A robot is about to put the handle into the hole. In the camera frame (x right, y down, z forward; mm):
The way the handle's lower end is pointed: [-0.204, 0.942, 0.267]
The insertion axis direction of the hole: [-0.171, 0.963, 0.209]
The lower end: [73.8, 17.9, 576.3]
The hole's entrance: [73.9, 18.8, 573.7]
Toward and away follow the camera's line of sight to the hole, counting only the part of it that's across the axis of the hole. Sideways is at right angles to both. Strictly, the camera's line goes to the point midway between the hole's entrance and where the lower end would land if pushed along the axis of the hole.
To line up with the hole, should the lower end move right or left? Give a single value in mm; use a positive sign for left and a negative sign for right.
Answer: -0.5
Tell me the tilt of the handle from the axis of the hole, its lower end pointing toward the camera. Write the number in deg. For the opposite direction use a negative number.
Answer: -3
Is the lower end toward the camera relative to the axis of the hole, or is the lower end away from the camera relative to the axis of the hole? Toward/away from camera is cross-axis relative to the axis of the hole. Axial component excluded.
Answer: away
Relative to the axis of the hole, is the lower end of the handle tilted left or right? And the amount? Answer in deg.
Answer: left, 2°
